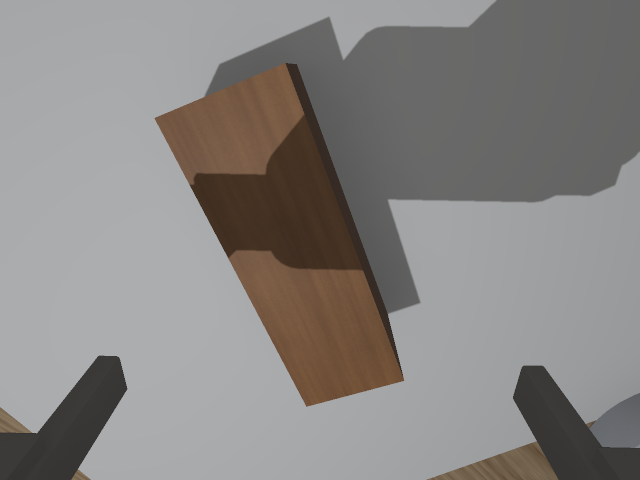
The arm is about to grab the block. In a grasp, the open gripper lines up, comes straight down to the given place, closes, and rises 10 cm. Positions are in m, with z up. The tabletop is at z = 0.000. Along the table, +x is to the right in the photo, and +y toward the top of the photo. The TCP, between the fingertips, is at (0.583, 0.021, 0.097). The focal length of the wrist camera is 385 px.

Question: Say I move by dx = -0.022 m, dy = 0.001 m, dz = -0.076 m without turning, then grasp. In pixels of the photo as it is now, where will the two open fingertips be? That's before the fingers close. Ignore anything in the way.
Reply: (157, 244) and (388, 249)

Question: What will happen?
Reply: It's held firmly, and lifts cleanly.

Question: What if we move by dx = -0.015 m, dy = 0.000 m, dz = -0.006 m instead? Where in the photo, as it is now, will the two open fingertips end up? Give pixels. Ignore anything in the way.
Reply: (80, 356) and (451, 364)

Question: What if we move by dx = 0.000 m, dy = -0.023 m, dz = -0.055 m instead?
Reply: (199, 320) and (445, 326)

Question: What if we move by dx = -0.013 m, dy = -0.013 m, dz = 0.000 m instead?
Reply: (84, 409) and (456, 418)

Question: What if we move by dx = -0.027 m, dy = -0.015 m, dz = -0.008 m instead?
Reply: (55, 391) and (399, 399)
